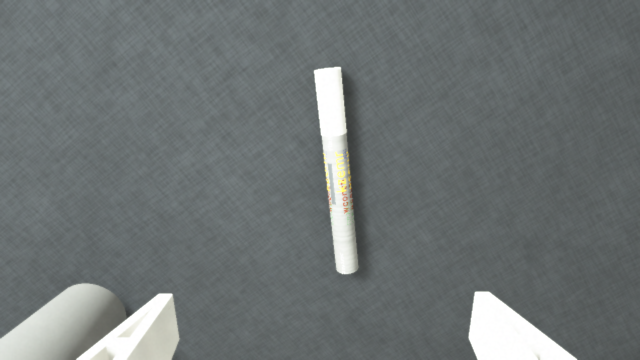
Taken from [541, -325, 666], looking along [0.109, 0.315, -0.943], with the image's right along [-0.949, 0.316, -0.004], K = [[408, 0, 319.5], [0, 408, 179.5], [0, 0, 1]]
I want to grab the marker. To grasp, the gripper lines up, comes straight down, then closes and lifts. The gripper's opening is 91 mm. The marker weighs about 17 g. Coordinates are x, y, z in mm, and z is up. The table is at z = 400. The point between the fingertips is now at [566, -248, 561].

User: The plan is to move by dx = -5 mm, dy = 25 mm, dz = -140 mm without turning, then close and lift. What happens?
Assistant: The fingers miss it, and close on air.

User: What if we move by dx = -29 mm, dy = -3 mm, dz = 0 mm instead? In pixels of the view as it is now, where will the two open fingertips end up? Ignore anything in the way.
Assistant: [260, 284] and [566, 282]

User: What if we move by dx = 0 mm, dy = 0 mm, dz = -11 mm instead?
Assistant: [186, 295] and [460, 294]

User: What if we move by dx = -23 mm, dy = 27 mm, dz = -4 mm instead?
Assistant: [277, 355] and [553, 354]

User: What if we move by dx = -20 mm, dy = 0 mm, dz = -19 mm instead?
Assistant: [246, 266] and [509, 264]
